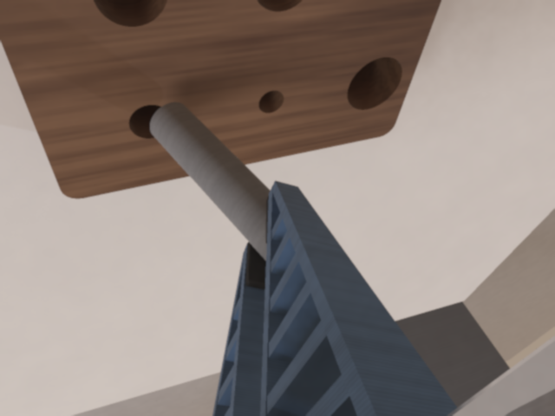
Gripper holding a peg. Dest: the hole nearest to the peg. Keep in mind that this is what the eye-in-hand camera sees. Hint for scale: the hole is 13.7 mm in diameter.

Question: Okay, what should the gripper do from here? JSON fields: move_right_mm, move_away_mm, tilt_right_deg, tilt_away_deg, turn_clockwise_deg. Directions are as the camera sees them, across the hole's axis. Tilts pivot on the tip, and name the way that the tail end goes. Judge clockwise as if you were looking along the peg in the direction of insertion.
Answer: {"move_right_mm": -5.7, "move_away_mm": 5.8, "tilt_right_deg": -18, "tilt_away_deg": -4, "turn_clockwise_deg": 0}
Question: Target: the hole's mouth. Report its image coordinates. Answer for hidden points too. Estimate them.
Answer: (150, 122)
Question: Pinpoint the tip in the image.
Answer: (169, 121)
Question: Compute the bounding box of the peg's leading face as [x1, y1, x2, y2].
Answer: [149, 102, 188, 139]
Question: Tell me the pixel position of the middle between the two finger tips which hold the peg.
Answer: (268, 222)
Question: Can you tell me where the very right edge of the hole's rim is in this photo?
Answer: (170, 116)
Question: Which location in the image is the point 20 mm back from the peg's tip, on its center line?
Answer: (206, 159)
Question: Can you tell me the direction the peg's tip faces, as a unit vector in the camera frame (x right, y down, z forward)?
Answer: [-0.63, -0.63, 0.46]
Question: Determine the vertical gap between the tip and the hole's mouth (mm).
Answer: 9
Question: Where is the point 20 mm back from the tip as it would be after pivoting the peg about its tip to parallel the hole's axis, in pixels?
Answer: (185, 164)
